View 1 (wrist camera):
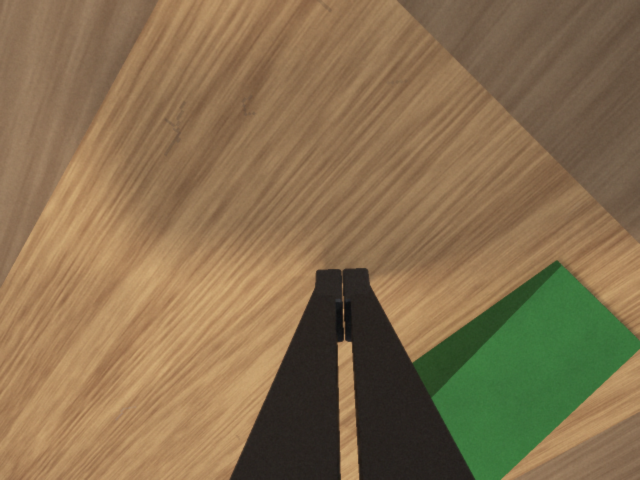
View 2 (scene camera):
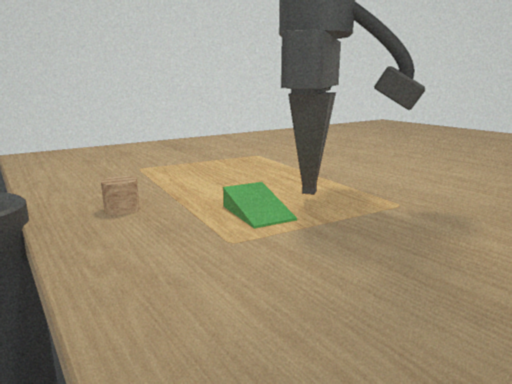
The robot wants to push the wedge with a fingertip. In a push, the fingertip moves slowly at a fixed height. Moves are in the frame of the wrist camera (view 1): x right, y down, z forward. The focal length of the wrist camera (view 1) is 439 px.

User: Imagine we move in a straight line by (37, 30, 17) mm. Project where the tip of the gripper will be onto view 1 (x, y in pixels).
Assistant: (453, 376)

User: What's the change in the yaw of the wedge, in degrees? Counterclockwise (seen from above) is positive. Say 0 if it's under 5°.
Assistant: 0
